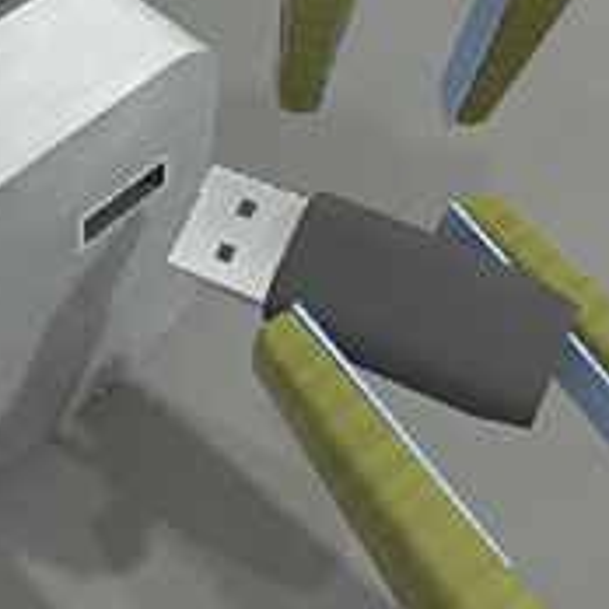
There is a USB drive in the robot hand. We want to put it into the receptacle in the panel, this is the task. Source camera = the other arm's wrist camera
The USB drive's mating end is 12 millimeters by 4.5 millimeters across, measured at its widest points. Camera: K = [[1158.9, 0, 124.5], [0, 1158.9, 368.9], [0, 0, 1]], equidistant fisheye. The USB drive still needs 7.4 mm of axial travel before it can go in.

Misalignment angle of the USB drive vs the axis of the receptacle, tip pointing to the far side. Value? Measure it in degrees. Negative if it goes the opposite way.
-1
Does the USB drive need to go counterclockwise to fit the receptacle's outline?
No
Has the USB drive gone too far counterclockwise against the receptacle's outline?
Yes
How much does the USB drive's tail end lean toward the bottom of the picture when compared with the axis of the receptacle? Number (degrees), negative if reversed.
-18
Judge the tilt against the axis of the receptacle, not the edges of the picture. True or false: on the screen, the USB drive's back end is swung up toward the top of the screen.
True
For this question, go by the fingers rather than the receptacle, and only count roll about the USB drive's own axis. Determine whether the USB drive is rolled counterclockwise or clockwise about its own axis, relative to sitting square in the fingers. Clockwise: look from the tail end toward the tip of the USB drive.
counterclockwise
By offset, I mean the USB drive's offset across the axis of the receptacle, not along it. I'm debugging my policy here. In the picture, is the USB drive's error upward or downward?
Upward
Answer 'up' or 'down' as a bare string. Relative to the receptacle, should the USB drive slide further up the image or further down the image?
down
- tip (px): (193, 219)
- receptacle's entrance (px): (124, 202)
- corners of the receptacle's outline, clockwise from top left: (83, 221), (164, 159), (163, 184), (84, 245)
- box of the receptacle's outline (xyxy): [83, 159, 164, 245]
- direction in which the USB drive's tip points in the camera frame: [-0.86, -0.39, 0.34]
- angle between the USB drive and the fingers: 27°
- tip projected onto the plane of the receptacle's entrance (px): (145, 179)
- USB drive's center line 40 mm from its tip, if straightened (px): (478, 465)
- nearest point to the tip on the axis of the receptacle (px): (172, 242)
